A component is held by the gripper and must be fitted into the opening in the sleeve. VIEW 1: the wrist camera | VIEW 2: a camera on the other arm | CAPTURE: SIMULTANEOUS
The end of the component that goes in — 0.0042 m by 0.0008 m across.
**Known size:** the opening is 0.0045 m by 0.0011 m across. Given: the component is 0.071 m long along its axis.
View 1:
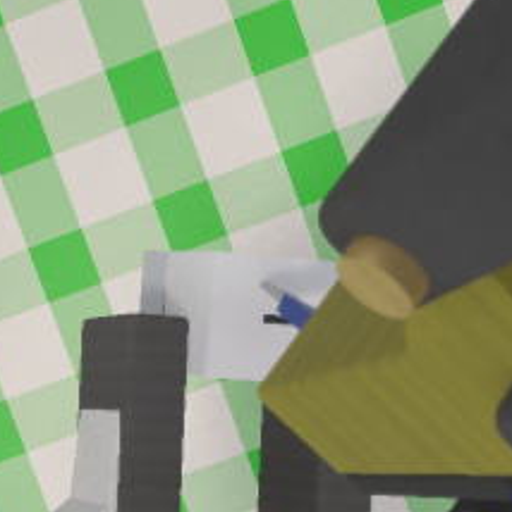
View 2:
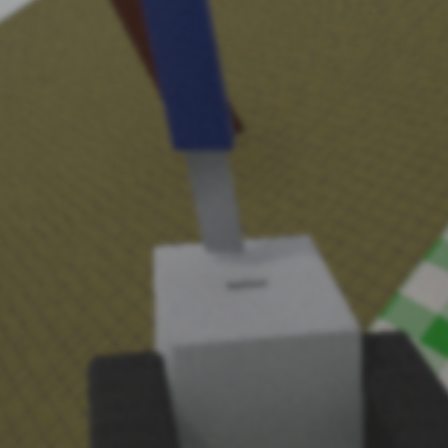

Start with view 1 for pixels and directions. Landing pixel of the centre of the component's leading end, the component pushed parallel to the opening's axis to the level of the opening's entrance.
(270, 289)
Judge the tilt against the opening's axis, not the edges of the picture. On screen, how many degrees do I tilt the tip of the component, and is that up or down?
10°, down
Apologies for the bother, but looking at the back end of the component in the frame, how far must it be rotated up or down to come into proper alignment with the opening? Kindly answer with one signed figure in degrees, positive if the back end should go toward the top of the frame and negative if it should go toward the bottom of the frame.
+10°
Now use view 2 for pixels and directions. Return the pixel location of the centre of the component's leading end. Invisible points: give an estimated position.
(225, 250)
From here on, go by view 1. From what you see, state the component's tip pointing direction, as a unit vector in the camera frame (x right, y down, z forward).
[-0.16, -0.31, 0.93]
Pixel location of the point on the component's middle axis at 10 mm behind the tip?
(297, 307)
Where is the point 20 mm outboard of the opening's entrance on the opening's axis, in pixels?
(363, 328)
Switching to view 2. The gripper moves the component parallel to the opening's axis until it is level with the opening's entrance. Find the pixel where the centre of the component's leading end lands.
(225, 264)
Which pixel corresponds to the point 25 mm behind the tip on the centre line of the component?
(184, 44)
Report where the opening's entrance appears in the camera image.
(248, 284)
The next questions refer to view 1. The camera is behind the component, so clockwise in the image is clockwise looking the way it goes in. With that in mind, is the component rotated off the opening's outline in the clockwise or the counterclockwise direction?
It's rotated off in the clockwise direction.
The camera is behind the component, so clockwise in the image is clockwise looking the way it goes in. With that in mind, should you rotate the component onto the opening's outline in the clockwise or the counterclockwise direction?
Rotate it in the counterclockwise direction.
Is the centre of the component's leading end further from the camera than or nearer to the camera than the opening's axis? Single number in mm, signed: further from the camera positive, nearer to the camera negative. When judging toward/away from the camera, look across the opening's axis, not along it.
-2
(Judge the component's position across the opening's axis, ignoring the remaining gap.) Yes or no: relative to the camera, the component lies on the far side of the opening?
No
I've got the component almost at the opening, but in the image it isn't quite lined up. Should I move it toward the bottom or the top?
bottom
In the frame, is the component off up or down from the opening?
up
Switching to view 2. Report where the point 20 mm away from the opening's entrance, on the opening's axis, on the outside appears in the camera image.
(244, 93)
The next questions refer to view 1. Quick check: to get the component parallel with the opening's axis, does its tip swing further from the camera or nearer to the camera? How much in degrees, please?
Nearer, 11 degrees
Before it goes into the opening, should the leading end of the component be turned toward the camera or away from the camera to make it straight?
toward
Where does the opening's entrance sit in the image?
(280, 319)
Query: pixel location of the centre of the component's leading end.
(276, 290)
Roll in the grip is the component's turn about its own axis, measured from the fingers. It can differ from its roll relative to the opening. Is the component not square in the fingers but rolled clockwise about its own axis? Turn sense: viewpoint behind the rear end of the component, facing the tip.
No
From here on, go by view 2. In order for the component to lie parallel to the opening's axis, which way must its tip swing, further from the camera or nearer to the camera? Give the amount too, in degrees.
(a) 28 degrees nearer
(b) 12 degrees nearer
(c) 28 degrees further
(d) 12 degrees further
b
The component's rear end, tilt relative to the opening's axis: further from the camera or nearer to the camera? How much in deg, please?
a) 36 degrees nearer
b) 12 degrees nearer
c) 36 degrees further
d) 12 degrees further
b
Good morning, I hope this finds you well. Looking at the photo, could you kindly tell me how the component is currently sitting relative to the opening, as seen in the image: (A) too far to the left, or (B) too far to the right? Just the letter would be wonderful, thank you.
A
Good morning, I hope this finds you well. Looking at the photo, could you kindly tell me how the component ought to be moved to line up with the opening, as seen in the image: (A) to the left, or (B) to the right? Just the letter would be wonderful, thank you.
B
